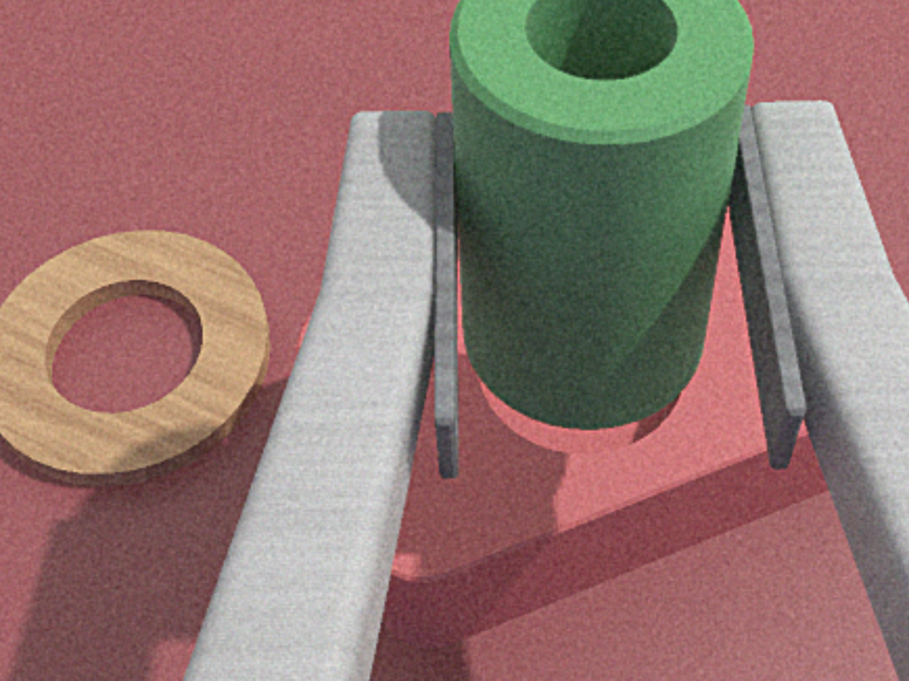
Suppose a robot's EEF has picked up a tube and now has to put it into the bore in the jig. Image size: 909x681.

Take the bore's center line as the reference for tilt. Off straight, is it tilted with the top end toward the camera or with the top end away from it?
Top away

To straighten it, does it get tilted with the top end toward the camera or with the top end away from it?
Top toward

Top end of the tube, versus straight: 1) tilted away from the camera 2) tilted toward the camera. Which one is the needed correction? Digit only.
2

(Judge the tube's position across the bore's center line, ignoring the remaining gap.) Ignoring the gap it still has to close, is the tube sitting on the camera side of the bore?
Yes
